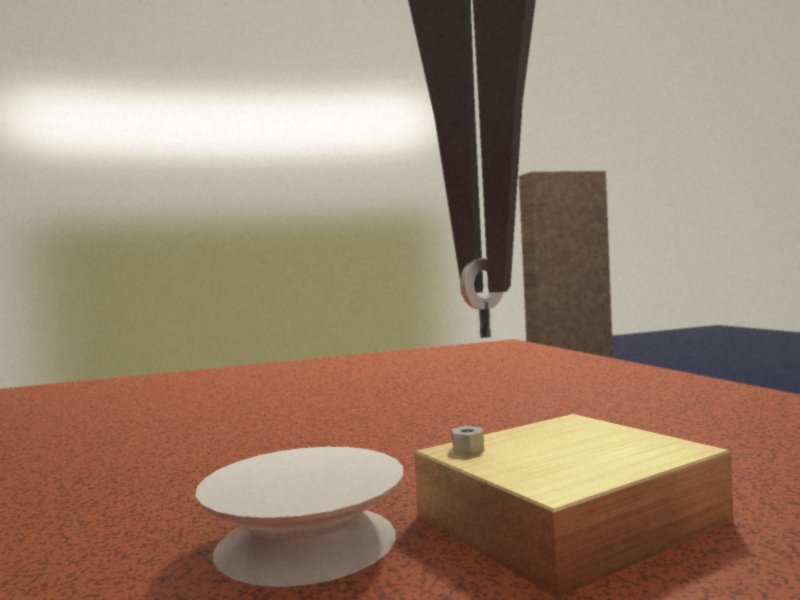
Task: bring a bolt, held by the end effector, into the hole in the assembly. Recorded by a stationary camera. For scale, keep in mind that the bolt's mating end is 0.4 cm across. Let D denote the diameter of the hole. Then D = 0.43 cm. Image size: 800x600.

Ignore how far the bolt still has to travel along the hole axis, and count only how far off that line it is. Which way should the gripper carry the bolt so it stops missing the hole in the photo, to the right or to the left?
It should carry it to the left.
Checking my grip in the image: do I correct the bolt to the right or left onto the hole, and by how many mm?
Left, 7.4 mm
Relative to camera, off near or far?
Far
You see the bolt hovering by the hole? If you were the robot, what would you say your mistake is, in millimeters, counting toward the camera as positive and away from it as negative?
-4.2 mm
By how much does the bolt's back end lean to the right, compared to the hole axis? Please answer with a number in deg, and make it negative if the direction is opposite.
0
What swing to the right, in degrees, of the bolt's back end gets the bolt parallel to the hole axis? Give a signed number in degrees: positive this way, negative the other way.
0
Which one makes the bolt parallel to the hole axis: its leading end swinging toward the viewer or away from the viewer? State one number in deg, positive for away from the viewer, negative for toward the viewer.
0
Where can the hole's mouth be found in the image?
(467, 430)
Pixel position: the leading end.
(485, 337)
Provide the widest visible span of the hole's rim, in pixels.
13
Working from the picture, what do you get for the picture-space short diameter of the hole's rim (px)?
3
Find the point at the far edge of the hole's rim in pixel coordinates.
(467, 428)
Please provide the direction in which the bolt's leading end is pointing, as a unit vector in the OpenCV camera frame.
[0.06, 1.00, 0.05]
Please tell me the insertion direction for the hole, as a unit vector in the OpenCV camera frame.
[0.06, 1.00, 0.05]
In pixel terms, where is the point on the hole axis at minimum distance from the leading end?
(462, 339)
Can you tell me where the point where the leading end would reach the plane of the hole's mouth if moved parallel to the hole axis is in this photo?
(489, 426)
